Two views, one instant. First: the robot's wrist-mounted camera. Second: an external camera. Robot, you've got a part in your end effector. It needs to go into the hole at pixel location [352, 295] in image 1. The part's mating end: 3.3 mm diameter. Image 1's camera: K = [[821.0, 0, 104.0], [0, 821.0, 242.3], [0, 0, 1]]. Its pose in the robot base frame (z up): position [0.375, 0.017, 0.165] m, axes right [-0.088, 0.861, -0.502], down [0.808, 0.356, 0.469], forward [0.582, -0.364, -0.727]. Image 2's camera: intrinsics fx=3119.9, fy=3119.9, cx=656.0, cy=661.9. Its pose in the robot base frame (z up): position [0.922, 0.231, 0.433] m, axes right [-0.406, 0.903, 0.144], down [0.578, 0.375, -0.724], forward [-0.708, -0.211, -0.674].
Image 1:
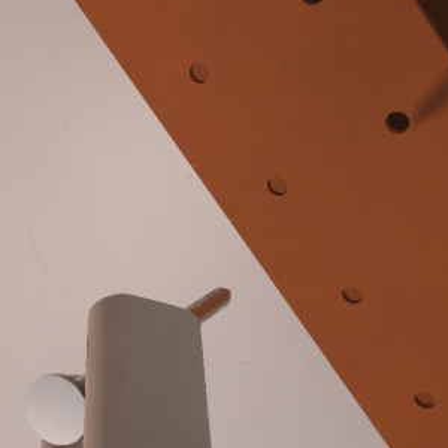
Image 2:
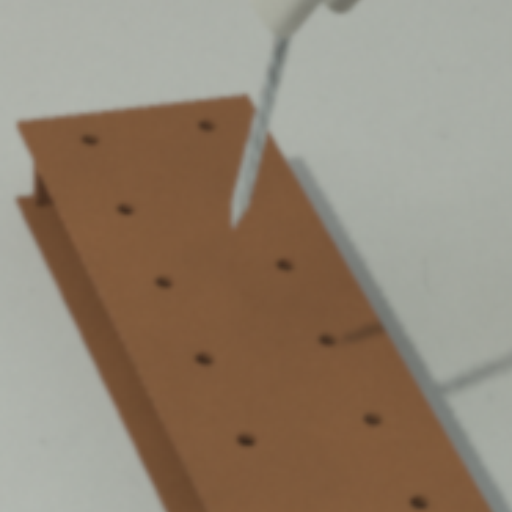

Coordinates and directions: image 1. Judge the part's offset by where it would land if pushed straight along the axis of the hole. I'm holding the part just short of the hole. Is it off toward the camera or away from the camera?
It's off toward the camera.

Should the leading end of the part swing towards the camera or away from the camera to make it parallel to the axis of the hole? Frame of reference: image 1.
towards

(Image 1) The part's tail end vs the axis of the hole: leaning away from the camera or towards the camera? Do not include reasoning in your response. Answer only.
towards

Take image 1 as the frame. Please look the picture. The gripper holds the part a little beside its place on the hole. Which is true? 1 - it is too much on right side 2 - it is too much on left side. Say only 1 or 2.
2

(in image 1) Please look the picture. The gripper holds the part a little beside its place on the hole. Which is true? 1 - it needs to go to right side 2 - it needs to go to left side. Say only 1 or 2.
1

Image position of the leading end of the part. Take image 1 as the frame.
(229, 291)

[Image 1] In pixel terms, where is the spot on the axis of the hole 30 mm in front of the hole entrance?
(304, 382)

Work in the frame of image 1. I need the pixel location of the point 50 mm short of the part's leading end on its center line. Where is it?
(100, 379)

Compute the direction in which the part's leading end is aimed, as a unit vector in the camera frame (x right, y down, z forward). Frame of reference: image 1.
[0.43, -0.15, 0.89]

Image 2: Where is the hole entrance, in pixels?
(246, 439)

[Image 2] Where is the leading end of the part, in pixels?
(234, 226)

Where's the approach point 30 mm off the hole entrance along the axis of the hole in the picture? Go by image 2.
(255, 322)

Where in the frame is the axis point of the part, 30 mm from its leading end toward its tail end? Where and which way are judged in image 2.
(270, 85)

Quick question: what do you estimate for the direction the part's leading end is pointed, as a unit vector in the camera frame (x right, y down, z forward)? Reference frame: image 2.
[-0.29, 0.88, 0.37]

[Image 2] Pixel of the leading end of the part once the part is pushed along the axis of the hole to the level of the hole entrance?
(225, 368)

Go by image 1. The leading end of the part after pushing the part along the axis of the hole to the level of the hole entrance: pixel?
(301, 197)

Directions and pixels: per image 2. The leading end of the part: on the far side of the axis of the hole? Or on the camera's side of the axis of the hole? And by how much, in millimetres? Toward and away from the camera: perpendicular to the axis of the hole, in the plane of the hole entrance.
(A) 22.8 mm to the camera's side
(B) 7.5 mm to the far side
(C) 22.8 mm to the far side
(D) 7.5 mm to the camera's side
C

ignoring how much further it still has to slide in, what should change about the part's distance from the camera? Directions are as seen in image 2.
make it closer

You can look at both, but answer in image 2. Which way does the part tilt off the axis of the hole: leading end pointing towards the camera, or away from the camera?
towards

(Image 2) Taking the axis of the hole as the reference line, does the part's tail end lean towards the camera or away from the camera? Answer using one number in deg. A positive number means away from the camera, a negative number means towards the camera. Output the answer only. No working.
19
